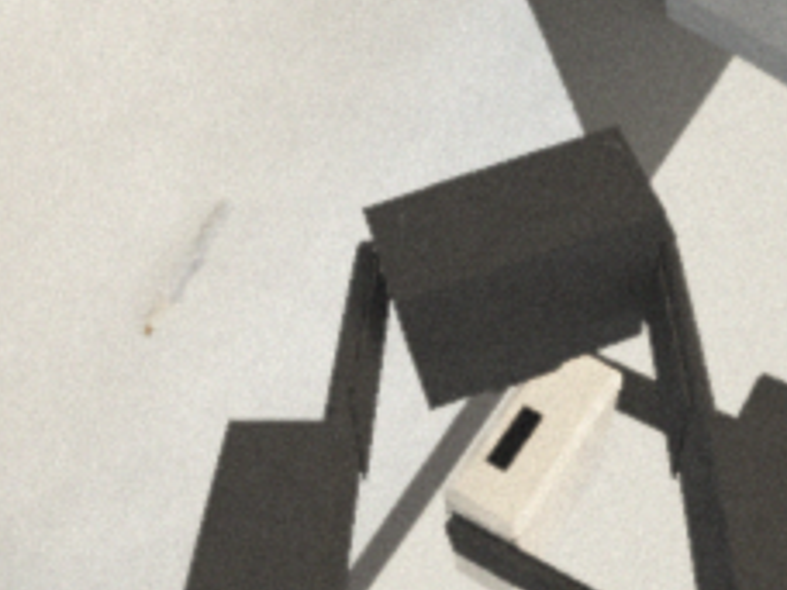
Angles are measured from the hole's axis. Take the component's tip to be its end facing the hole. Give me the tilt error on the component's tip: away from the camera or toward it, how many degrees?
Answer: Away from the camera, 5°
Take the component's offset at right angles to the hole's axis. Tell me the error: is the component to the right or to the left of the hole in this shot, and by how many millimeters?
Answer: To the right, 1.2 millimeters
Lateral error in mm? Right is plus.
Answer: 1.2 mm
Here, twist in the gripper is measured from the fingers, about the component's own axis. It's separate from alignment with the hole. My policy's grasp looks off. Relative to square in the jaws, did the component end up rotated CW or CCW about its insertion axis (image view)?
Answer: CCW
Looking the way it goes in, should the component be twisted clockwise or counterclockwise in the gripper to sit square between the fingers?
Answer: It should be twisted clockwise in the gripper.
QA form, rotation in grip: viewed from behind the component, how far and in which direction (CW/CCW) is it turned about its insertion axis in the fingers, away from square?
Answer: 20° CCW
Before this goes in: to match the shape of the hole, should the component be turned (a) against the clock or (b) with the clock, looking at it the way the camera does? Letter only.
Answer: a
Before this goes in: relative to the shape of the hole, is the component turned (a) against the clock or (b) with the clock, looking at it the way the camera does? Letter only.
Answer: b
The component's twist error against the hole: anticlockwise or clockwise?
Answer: The twist error is clockwise.
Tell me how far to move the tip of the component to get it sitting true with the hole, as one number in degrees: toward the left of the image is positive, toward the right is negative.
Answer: 2°
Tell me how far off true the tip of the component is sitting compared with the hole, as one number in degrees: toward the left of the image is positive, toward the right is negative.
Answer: -2°
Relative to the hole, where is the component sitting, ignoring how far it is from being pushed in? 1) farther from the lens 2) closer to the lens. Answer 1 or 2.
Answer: 1
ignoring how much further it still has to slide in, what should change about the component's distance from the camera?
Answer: make it closer
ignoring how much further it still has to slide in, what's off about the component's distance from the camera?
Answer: it's too far
